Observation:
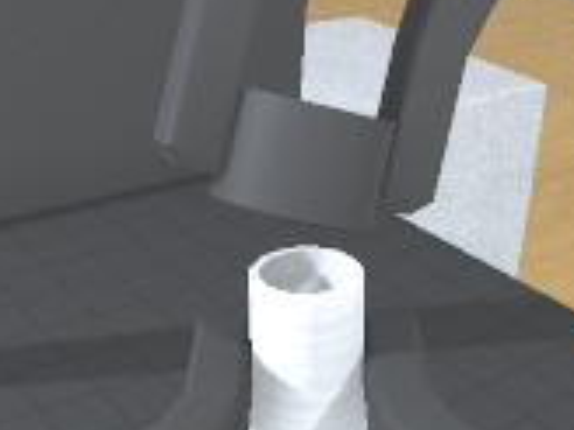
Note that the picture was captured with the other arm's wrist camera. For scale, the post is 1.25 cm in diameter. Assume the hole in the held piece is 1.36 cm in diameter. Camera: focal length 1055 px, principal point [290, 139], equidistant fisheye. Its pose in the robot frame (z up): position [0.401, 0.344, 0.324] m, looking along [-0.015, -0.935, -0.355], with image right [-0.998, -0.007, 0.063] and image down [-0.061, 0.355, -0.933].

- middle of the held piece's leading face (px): [289, 213]
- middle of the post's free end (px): [306, 271]
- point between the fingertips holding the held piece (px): [291, 189]
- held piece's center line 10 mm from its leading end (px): [311, 120]
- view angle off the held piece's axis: 85 deg
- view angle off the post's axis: 63 deg
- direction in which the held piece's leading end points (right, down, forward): [-0.23, 0.97, 0.02]
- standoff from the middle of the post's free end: 7 mm
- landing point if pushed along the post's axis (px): [290, 272]
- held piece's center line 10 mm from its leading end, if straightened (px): [287, 123]
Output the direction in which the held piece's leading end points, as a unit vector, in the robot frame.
[0.17, 0.32, -0.93]
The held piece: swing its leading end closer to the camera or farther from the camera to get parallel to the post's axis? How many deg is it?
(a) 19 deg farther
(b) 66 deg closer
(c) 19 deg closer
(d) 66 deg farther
a
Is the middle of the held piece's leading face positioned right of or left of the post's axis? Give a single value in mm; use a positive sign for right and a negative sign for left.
-2
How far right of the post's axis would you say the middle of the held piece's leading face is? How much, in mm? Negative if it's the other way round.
-2
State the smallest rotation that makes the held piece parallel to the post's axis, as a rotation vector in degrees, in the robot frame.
[-19, 14, 2]
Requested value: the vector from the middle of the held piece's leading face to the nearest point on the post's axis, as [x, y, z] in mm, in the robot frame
[-1.7, -0.2, 0.1]
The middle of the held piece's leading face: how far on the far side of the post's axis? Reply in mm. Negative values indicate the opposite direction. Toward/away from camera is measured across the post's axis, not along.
0
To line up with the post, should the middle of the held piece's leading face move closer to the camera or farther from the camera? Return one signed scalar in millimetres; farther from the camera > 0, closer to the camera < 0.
0
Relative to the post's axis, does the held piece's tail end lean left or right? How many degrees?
right, 14 deg
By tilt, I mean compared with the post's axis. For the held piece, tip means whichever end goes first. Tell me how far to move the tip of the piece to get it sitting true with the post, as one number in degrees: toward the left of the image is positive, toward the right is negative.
-14°
